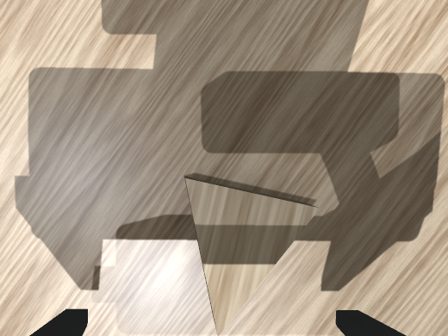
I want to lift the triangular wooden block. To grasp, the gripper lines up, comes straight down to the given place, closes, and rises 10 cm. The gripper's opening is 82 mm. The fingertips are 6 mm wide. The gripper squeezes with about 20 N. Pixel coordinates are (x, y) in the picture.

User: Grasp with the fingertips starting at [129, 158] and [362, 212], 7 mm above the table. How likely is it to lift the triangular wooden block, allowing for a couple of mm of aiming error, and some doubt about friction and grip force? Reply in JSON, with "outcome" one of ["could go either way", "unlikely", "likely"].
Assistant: {"outcome": "could go either way"}
